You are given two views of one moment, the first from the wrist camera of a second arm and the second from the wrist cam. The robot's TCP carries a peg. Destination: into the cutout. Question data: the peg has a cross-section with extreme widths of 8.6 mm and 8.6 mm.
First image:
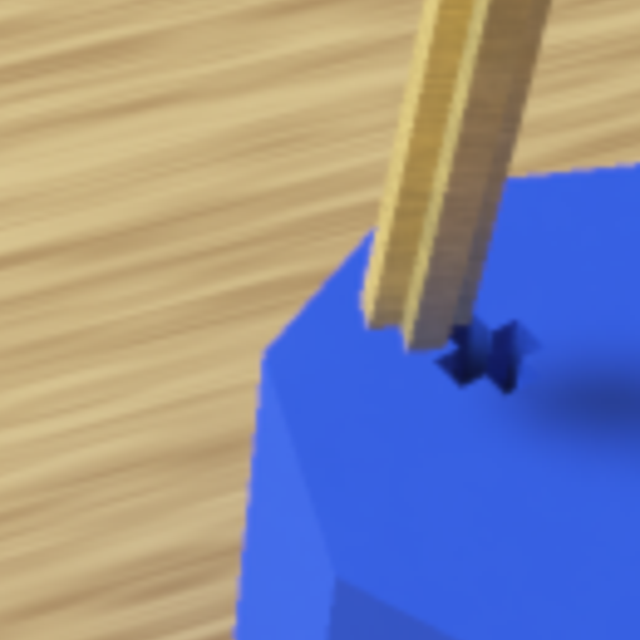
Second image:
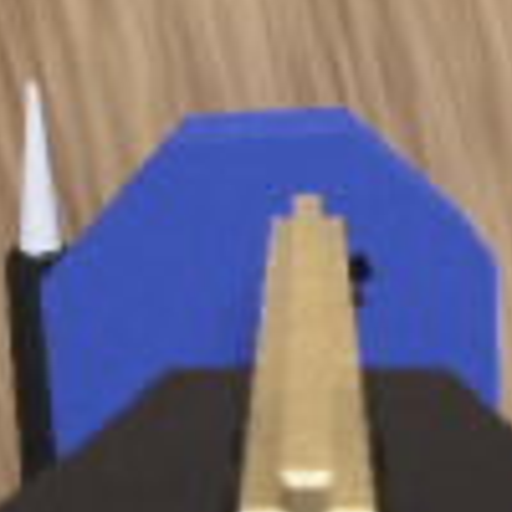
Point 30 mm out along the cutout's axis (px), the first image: (538, 88)
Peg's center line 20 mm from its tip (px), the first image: (456, 135)
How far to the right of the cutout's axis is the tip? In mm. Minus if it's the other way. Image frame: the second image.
-3.9
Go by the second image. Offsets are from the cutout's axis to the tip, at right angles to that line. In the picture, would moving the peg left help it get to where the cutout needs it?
No
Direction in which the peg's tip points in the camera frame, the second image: [0.00, -0.14, 0.99]
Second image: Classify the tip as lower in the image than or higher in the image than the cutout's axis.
Higher
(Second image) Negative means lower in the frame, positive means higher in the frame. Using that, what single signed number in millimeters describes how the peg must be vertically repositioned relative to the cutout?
-8.5 mm
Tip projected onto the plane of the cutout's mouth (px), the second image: (306, 215)
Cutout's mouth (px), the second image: (336, 279)
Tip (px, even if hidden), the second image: (307, 228)
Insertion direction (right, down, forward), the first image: [-0.06, 0.67, 0.74]
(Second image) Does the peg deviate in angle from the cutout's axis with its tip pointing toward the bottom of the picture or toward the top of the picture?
Up
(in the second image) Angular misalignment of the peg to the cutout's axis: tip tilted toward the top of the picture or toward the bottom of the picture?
Up
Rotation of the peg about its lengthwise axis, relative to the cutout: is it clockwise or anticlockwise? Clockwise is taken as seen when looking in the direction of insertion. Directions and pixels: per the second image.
Clockwise
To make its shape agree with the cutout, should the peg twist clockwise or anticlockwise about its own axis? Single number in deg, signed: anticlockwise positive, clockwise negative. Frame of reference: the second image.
26
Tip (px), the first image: (414, 316)
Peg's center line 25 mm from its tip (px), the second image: (307, 283)
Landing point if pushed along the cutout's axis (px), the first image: (402, 395)
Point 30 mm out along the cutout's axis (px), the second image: (344, 338)
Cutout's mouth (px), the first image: (489, 353)
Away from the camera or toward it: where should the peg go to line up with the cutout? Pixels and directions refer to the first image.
Away from it
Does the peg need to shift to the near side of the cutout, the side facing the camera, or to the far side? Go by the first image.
far
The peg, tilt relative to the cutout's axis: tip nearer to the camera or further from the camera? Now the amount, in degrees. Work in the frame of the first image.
1 degree nearer
